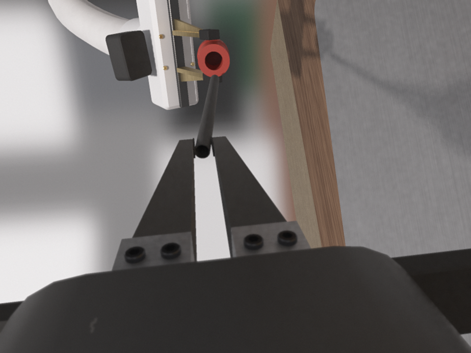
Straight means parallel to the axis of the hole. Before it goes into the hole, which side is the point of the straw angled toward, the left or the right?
It's angled toward the right.
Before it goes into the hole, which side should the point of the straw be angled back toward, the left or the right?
It should be angled back toward the left.
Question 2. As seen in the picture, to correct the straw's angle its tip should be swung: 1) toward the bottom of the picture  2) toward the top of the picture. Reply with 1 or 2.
1
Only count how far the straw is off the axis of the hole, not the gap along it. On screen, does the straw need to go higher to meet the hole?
Yes
